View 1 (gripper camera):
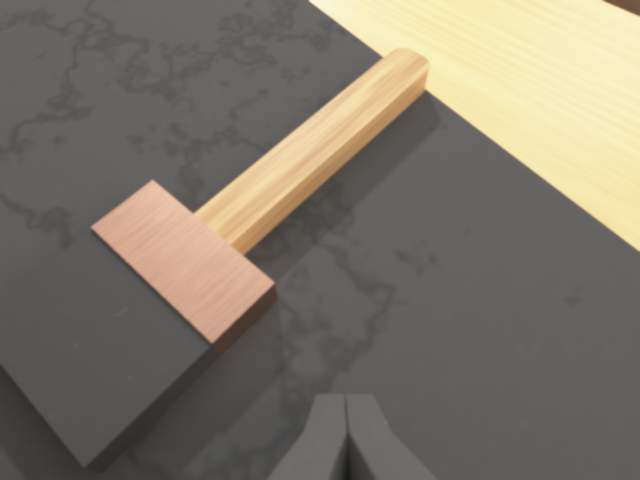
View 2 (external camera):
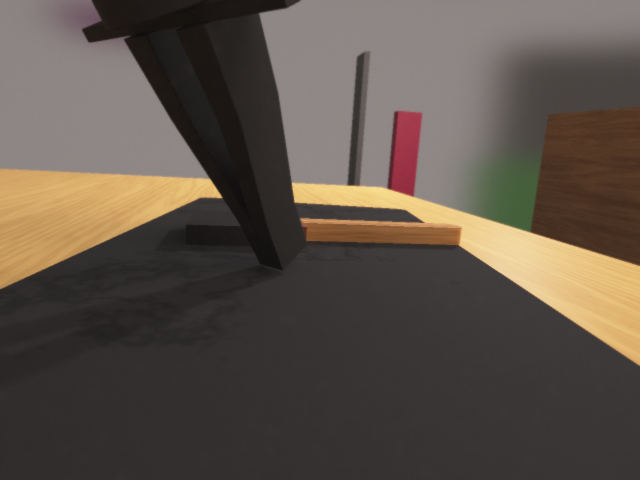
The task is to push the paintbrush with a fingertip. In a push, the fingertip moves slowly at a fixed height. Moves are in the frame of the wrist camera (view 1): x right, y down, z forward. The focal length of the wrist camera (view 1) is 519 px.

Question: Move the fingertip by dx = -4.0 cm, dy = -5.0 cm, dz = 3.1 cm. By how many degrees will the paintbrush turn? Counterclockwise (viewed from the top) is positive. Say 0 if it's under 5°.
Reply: 0

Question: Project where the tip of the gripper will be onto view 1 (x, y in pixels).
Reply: (220, 250)

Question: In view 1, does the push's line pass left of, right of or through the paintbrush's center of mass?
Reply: Through it
